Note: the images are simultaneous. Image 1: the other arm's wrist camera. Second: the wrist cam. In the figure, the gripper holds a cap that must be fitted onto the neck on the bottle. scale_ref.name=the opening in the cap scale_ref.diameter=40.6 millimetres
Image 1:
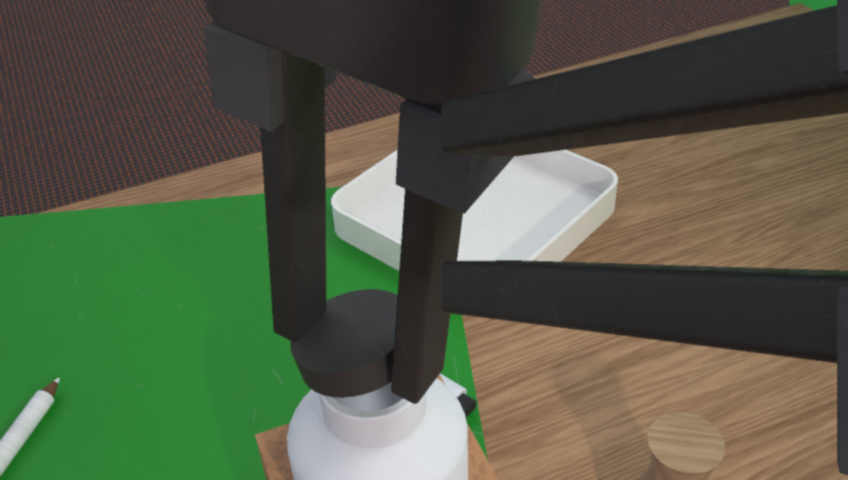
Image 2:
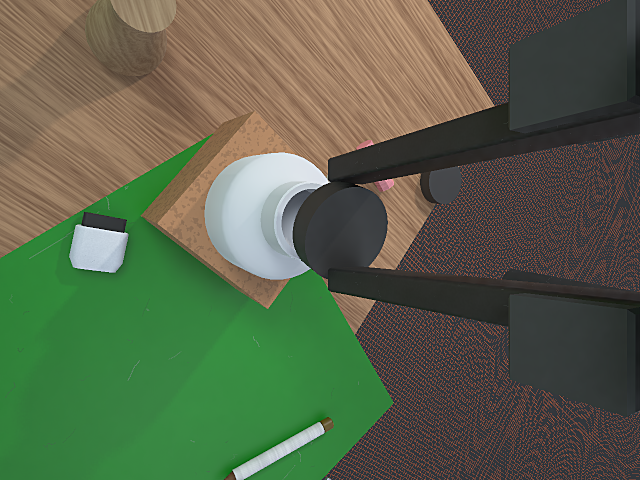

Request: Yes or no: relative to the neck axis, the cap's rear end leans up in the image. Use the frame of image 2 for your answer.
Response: no

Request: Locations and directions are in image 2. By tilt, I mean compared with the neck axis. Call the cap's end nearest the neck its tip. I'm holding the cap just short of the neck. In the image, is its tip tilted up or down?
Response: Up

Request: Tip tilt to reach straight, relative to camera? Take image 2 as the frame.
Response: 2.6° away from the camera.

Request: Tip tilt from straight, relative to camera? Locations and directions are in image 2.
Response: 2.6° toward the camera.

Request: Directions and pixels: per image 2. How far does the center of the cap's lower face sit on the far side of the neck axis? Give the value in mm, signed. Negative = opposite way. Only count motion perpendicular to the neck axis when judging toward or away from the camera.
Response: 3.7

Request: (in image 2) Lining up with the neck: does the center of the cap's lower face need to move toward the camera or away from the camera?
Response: toward
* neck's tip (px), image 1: [370, 377]
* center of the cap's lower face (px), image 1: [359, 353]
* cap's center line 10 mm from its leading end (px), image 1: [351, 332]
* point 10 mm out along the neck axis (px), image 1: [368, 358]
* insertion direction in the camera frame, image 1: [0.04, 0.77, 0.64]
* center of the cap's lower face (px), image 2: [334, 227]
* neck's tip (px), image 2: [311, 222]
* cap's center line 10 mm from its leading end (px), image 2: [346, 234]
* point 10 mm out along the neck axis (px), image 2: [321, 223]
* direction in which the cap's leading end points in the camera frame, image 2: [-0.50, -0.34, 0.80]
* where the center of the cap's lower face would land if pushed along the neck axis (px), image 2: [317, 224]
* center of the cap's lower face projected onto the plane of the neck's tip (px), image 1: [363, 382]

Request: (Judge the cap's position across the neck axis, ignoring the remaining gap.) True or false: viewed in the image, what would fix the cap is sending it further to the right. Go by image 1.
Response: True

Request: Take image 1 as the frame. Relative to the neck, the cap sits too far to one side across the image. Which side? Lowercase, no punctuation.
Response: left
